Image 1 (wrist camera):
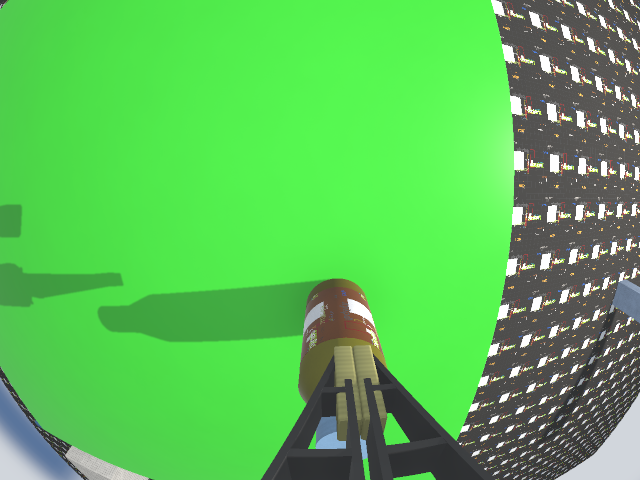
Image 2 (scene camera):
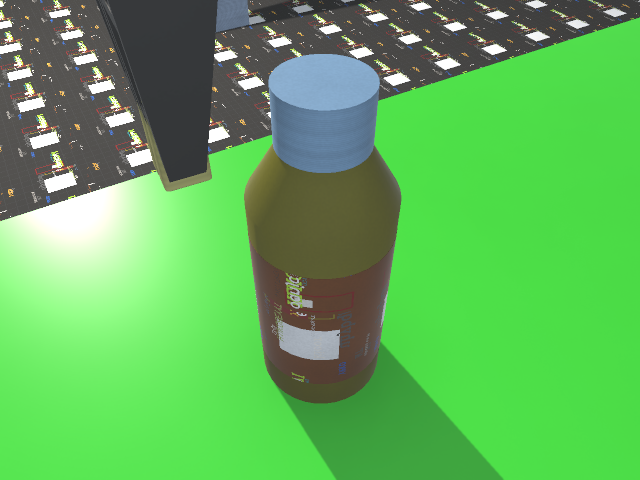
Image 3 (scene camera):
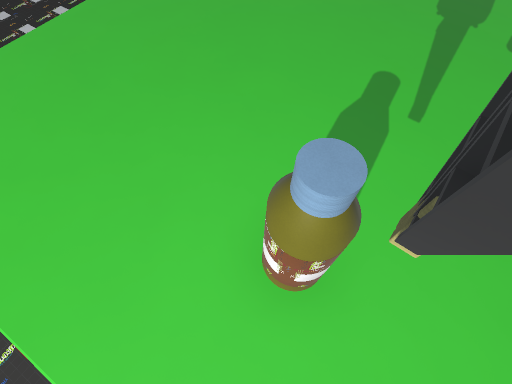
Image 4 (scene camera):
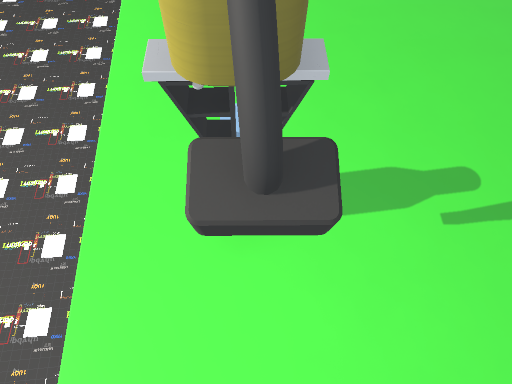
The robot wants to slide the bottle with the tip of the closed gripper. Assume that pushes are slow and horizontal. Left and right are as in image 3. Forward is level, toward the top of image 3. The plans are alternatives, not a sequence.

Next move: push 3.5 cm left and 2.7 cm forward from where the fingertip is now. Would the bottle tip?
Yes.

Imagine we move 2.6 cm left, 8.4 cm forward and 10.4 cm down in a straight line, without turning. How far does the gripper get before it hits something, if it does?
About 2.4 cm

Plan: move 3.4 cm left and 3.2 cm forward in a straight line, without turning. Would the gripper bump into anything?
Yes.
